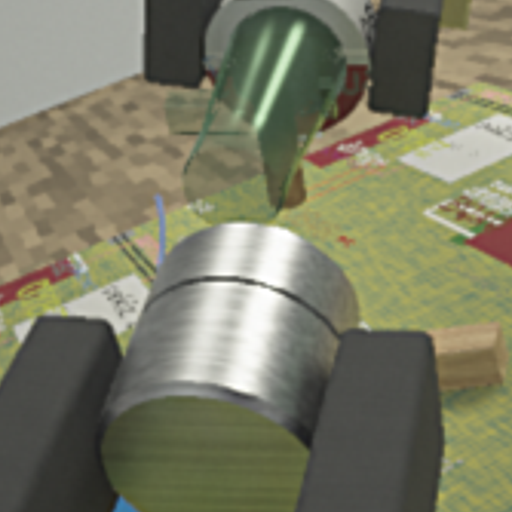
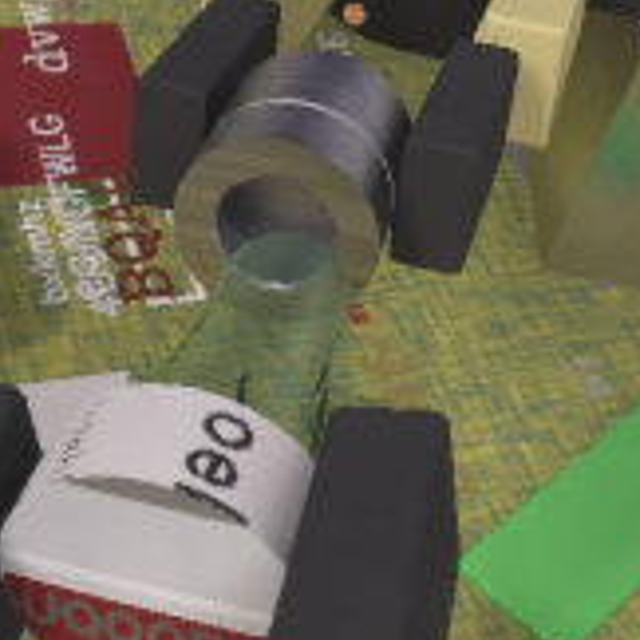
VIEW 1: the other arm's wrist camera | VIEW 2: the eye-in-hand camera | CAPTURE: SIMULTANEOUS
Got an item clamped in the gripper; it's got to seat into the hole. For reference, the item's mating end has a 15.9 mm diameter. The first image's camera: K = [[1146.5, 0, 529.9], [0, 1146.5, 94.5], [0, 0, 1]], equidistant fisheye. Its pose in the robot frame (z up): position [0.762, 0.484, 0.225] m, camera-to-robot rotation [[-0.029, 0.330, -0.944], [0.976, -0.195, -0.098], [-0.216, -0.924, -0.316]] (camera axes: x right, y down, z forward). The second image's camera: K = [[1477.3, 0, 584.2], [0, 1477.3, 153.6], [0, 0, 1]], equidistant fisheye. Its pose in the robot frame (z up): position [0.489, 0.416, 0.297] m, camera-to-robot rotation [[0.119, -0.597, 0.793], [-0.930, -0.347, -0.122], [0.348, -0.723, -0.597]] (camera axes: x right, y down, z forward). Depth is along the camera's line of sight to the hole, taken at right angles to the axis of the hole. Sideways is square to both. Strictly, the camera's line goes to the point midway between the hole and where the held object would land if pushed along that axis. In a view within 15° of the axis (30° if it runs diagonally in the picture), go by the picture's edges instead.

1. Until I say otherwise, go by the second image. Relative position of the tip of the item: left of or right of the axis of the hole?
Right
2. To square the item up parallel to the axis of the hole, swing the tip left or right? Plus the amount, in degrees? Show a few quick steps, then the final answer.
Tip at (292, 286)
50 mm back along its center line: (164, 572)
If it were straight, that would be at (177, 572)
The difference has a component of 11.5 px left
At about 10.75 px/mm, that's 11.5 / 10.75 = 1.1 mm
Its rear end leans asin(1.1 / 50) = 1° that way, so its tip points right
So: 1 degree left
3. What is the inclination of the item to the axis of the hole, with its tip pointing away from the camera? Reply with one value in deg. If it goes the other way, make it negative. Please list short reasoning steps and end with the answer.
Tip at (292, 286)
50 mm back along its center line: (164, 572)
If it were straight, that would be at (177, 572)
The difference has a component of 4.4 px away from the camera
At about 7.14 px/mm, that's 4.4 / 7.14 = 0.6 mm
Its rear end leans asin(0.6 / 50) = 1° that way, so its tip points towards the camera
So: -1
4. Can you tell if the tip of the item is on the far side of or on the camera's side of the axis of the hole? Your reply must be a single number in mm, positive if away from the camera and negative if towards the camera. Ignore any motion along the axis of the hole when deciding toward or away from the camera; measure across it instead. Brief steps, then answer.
The second image: tip at (292, 286), hole at (274, 234)
The first image: tip at (231, 190), hole at (256, 309)
Let g be the gap along the axis, d the offset away from the second image's camera, and s the offset to the right in the second image
s ≈ 4.7 mm
In the second image it looks 4.8 mm out along the axis: 0.56 g + 0.83 d - 0.02 s = 4.8
In the first image it looks 15.7 mm out along the axis: 0.67 g - 0.59 d - 0.45 s = 15.7
Solving: g = 19.9 mm, d = -7.6 mm
So: -7.6
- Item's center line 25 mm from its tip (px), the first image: (266, 106)
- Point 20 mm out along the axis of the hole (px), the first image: (280, 223)
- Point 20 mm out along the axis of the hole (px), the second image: (236, 316)
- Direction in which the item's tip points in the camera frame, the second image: [0.08, -0.46, 0.89]
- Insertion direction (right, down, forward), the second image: [0.05, -0.46, 0.89]
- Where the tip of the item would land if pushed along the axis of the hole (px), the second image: (325, 205)
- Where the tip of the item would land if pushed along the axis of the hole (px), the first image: (201, 274)
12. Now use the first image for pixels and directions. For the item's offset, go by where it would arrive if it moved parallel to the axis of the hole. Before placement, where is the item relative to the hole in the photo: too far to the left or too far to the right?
It's too far to the left.
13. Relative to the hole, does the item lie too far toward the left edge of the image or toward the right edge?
It lies too far toward the left edge.
